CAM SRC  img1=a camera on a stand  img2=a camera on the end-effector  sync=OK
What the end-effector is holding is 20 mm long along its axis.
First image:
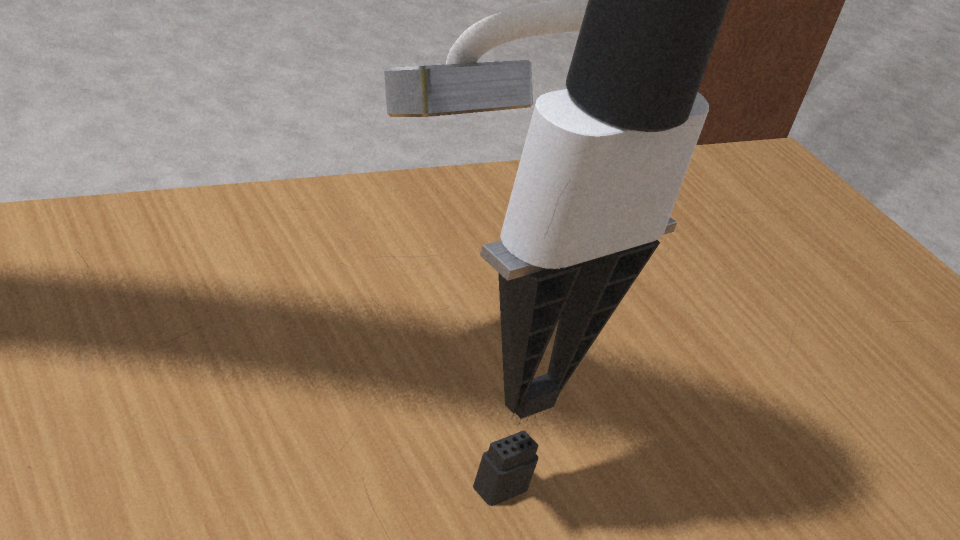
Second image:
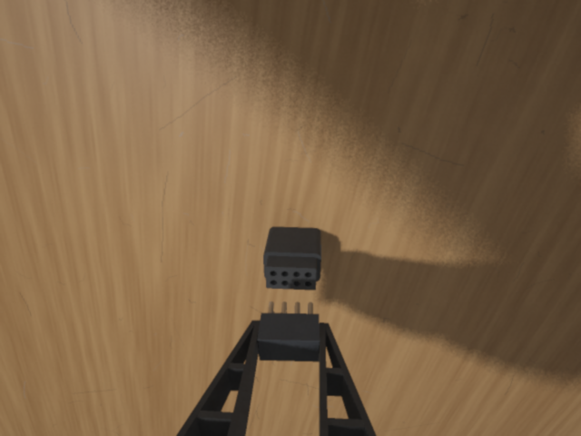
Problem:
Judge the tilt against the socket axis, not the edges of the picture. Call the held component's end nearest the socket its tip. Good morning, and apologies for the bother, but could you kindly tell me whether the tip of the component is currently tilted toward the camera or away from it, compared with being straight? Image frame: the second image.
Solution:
Toward
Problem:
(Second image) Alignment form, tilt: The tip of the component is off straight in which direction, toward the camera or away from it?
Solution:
The tip is off straight by 3° toward the camera.
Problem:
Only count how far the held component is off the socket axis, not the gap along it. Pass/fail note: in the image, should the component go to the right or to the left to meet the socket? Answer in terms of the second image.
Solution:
To the left
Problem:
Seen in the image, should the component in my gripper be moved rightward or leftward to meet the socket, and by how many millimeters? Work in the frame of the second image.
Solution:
Leftward, 1.3 mm
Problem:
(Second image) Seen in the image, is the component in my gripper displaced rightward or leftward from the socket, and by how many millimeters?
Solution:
Rightward, 1.3 mm
